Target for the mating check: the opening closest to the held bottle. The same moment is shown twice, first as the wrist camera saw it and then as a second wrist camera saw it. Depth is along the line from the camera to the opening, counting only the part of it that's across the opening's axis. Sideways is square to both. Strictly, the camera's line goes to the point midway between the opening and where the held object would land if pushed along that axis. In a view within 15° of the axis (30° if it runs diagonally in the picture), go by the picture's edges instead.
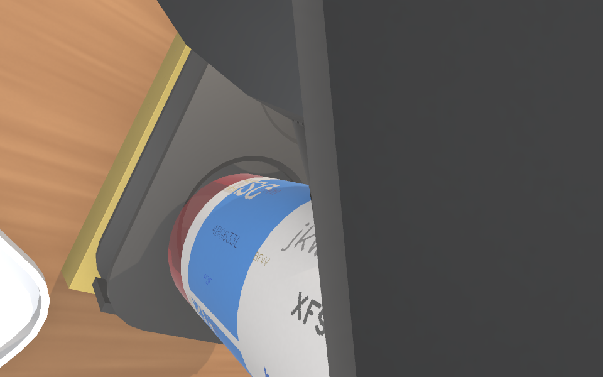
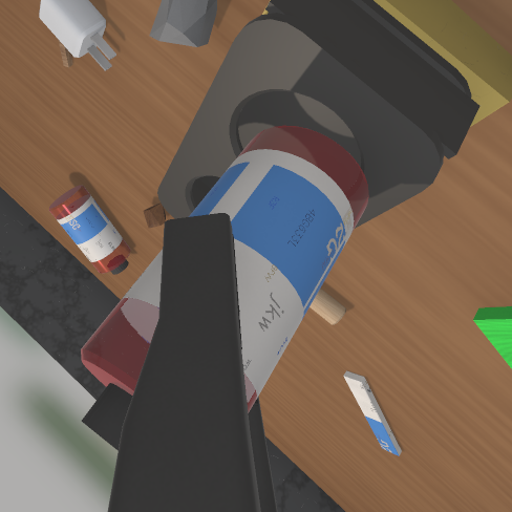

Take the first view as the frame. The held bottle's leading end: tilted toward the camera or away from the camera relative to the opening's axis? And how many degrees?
0°

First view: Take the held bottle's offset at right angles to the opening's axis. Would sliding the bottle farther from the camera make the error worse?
No

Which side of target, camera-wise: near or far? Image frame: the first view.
Near.

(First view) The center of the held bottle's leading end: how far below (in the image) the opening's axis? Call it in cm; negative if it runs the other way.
+0.62

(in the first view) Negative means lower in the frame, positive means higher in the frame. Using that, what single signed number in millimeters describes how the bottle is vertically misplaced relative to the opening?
-6.2 mm
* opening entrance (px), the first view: (252, 230)
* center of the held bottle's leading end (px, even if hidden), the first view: (238, 243)
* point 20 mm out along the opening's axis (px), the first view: (279, 243)
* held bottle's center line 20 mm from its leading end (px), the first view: (267, 259)
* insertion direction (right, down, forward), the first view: [-0.56, -0.12, 0.82]
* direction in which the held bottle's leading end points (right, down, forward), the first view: [-0.56, -0.12, 0.82]
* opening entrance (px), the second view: (291, 154)
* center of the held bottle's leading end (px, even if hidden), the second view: (304, 177)
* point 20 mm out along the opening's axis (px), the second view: (266, 187)
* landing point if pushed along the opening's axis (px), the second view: (316, 161)
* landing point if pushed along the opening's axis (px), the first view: (227, 237)

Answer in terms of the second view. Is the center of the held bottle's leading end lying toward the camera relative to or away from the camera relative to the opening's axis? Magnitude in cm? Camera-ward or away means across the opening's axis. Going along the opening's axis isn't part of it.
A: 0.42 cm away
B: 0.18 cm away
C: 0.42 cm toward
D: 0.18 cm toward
C

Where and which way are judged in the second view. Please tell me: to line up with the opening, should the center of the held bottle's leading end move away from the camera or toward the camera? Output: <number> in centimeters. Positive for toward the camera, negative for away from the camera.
-0.42
